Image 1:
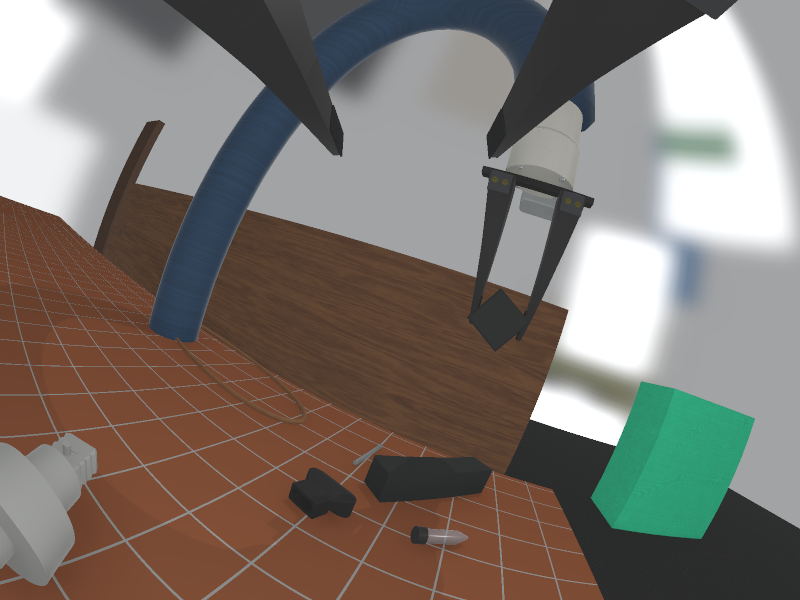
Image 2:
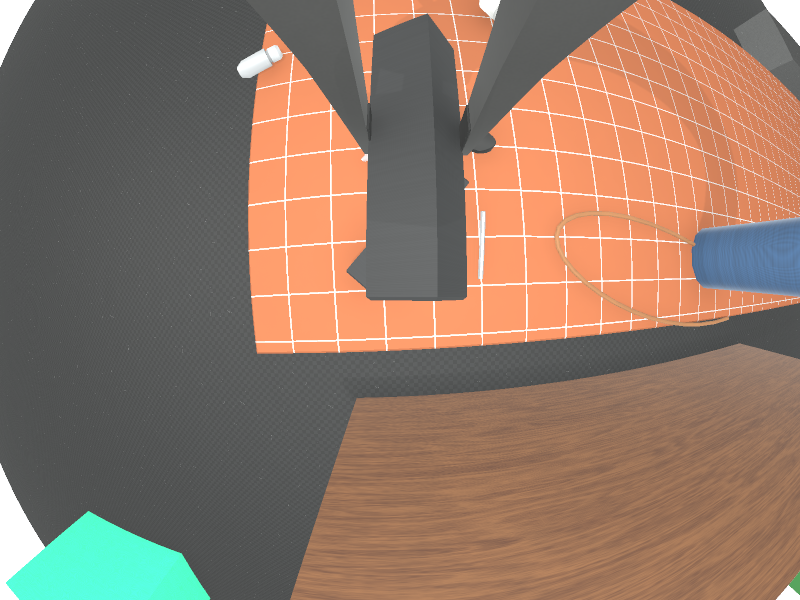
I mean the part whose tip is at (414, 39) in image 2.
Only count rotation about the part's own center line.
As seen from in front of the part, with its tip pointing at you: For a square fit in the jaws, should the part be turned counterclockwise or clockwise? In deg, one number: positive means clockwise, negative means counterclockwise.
-31

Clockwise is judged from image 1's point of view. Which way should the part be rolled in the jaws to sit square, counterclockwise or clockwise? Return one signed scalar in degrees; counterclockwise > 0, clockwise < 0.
31

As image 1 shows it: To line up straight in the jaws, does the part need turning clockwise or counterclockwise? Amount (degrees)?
Counterclockwise, 31°
